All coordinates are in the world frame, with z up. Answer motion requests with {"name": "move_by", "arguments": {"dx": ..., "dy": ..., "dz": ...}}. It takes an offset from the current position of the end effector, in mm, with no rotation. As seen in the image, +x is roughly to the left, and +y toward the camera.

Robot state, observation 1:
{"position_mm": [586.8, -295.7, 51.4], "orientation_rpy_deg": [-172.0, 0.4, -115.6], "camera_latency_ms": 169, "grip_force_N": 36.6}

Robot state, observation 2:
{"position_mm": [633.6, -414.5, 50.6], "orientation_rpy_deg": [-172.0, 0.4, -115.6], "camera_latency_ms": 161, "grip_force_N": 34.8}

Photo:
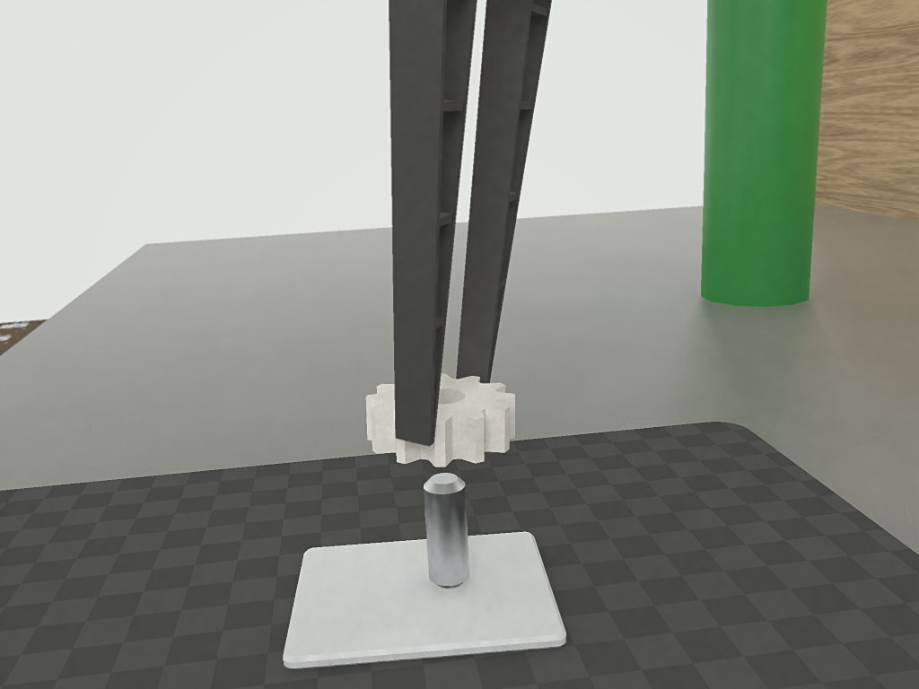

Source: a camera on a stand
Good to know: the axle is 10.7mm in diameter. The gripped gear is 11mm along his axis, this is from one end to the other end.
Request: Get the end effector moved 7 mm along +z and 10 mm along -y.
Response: {"name": "move_by", "arguments": {"dx": 0.0, "dy": -10.0, "dz": 7.0}}

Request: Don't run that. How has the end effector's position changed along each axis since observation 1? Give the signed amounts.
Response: [46.8, -118.8, -0.8]
